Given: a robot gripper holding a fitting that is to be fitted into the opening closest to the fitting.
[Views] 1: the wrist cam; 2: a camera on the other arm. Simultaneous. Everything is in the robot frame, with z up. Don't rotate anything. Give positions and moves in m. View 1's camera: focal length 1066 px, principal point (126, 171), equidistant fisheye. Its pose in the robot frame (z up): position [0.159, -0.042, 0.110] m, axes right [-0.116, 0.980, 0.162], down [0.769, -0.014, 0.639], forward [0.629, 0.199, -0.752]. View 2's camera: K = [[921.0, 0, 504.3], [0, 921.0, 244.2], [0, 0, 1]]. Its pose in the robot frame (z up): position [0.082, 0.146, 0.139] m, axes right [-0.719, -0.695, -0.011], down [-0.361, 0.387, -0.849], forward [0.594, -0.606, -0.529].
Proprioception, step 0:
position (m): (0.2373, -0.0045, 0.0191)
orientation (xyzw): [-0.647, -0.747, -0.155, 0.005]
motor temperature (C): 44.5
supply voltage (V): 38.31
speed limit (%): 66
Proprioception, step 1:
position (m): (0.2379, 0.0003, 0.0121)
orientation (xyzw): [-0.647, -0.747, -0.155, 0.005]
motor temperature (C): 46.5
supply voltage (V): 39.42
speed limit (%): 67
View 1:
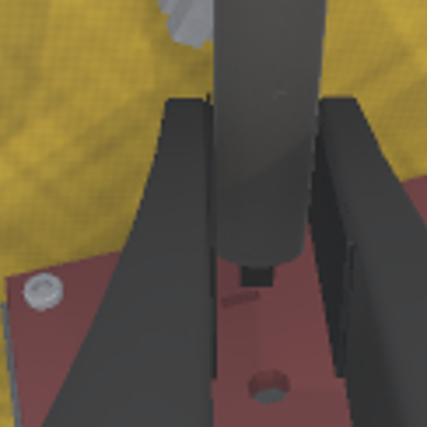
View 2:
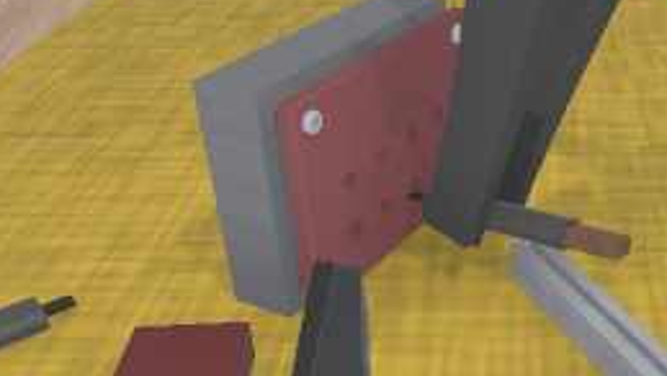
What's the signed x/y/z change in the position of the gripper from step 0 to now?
(0.0006, 0.0048, -0.0070)
